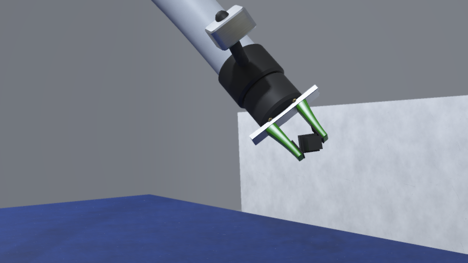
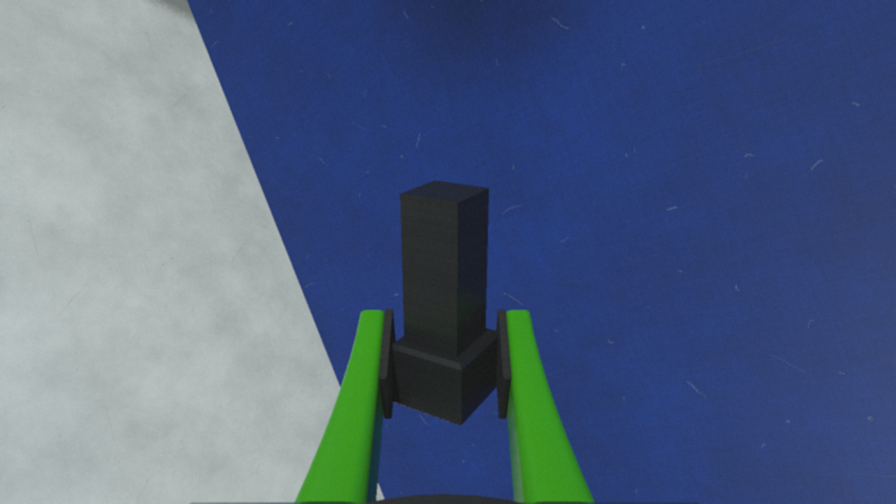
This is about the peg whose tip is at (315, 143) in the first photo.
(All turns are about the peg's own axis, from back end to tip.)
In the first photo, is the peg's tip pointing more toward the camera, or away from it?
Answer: Toward

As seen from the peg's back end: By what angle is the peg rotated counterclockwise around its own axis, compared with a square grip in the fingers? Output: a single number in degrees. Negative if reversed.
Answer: 30.3

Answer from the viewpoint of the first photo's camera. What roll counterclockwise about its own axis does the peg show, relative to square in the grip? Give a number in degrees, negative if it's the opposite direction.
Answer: -30.3
